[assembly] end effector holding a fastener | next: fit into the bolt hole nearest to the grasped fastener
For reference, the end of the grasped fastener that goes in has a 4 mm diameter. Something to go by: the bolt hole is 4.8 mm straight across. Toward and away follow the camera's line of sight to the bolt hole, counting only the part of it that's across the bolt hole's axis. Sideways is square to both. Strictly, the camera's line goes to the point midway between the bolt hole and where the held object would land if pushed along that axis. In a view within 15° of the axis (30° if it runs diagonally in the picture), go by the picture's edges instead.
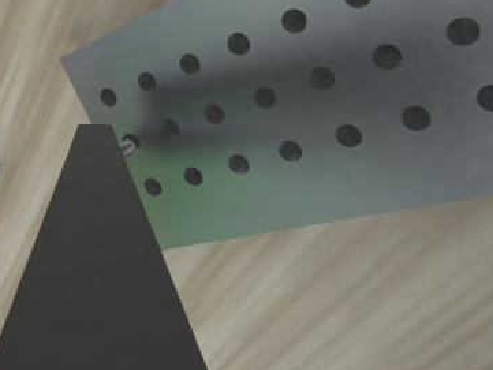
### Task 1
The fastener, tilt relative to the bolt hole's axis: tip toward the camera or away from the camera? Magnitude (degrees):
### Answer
Hard to tell from this view: somewhere between 21° toward and 9° away. A closer look or another angle would help.

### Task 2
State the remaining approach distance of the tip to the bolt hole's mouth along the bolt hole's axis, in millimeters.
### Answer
1.7 mm

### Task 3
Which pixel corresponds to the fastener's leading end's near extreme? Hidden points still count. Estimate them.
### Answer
[134, 143]

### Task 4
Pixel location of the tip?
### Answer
[130, 147]

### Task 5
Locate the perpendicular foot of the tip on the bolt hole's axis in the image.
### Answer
[127, 145]

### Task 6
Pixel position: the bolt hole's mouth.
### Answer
[130, 142]

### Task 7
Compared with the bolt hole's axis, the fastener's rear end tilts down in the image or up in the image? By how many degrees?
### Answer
Up, 8°

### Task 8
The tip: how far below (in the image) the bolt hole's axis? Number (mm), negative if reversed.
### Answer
+0.8

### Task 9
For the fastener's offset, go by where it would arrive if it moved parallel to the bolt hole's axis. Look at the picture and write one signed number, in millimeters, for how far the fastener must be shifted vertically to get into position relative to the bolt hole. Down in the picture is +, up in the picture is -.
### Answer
-0.8 mm

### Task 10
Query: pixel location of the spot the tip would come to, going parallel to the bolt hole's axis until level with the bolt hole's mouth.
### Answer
[133, 144]

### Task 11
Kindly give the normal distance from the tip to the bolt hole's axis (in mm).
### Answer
0.9 mm
